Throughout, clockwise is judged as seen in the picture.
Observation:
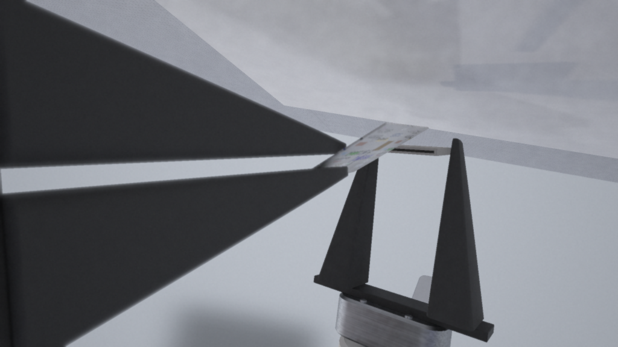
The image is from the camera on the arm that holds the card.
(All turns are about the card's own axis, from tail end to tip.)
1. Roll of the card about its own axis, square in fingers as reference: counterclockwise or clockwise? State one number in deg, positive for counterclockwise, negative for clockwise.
26
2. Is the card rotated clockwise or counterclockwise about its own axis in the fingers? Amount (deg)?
counterclockwise, 26 degrees
